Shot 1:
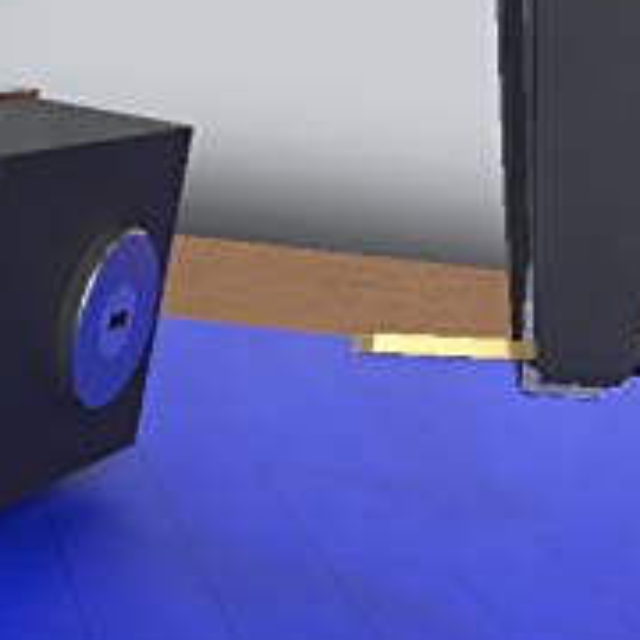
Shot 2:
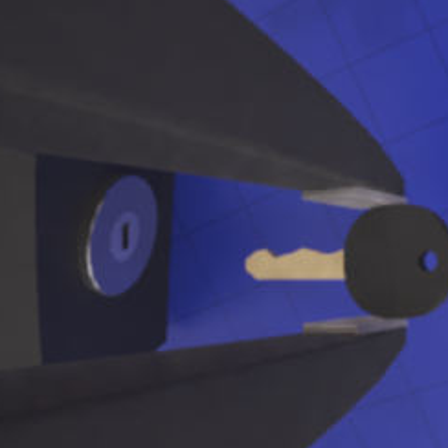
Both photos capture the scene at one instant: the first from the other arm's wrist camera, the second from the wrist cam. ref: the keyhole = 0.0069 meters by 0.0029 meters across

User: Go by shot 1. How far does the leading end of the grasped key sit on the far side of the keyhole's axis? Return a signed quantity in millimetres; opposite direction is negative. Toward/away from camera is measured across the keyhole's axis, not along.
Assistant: 1.7
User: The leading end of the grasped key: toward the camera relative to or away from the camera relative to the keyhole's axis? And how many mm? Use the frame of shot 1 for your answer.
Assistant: away, 1.7 mm
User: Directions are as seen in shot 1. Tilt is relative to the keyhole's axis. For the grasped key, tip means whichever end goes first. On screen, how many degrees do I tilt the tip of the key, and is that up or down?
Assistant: 12°, up
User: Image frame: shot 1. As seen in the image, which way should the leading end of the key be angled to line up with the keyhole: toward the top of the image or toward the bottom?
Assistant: top
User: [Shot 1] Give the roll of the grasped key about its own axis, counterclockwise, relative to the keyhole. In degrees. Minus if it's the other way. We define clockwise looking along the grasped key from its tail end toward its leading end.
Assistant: -17
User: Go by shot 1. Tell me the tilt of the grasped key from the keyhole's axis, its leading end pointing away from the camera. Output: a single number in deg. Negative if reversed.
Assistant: -15
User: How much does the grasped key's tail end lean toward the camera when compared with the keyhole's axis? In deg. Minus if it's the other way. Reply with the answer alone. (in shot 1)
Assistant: -15
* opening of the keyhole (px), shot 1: [117, 320]
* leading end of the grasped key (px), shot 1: [353, 343]
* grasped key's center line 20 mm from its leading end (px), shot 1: [495, 350]
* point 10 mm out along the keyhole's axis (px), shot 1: [174, 335]
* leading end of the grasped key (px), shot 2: [249, 264]
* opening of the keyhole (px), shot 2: [125, 236]
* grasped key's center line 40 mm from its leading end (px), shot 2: [415, 261]
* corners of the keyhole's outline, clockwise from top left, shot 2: [122, 224], [129, 222], [128, 247], [121, 251]
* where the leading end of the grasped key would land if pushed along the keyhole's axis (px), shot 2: [113, 230]
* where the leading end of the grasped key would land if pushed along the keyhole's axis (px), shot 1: [130, 288]
